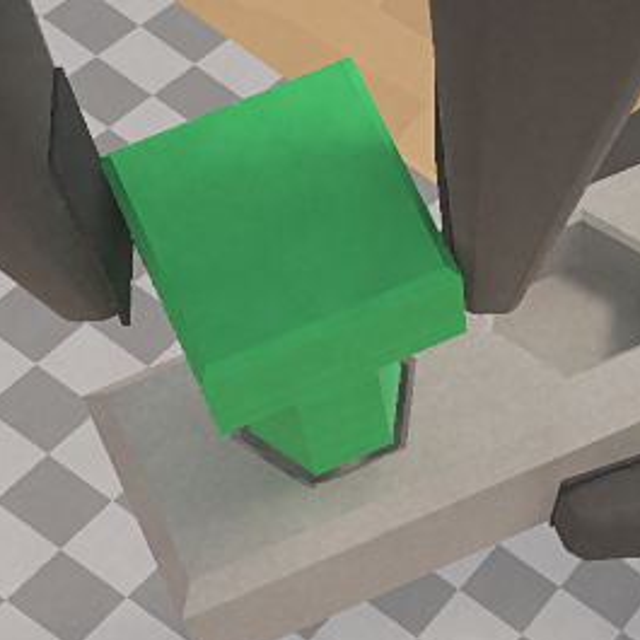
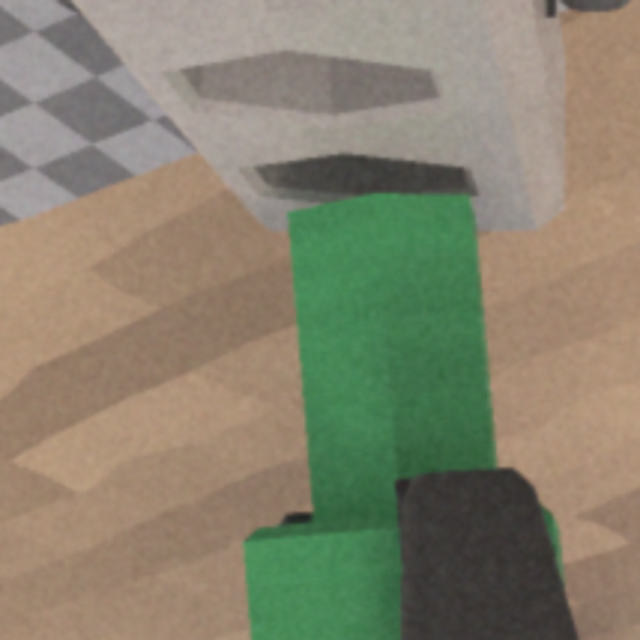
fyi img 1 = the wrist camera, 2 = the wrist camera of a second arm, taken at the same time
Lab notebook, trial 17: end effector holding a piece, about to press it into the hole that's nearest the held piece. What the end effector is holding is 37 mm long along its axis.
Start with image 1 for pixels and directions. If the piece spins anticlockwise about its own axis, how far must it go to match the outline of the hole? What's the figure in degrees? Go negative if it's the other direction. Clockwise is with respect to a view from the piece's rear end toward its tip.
+1
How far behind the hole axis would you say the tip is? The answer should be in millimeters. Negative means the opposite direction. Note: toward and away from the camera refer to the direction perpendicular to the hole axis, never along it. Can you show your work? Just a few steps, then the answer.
Image 1: tip at [326, 400], hole at [323, 398]
Image 2: tip at [383, 213], hole at [361, 182]
Let g be the gap along the axis, d the offset away from image 1's camera, and s the offset to the right in image 1
s ≈ 0.2 mm
In image 1 it looks -0.2 mm out along the axis: 0.52 g + 0.86 d = -0.2
In image 2 it looks 2.4 mm out along the axis: 0.98 g - 0.01 d - 0.21 s = 2.4
Solving: g = 2.5 mm, d = -1.7 mm
=> -1.7
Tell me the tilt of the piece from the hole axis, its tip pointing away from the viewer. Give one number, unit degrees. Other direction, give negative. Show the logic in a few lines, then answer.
If it were straight, the piece would be seen about 31° from end-on
It's seen about 26° from end-on
Its rear end leans 31 - 26 = 5° toward the viewer, so its tip points away from the viewer
=> +5
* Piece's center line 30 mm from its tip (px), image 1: [287, 253]
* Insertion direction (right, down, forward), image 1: [0.03, 0.36, 0.93]
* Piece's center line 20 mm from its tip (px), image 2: [404, 457]
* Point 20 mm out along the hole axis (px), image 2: [359, 427]
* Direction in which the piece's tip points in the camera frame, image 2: [-0.09, -0.99, 0.07]
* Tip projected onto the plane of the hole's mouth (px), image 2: [383, 183]
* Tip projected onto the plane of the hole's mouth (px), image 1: [329, 412]
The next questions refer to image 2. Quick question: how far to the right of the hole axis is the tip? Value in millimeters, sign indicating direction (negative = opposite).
+1.8
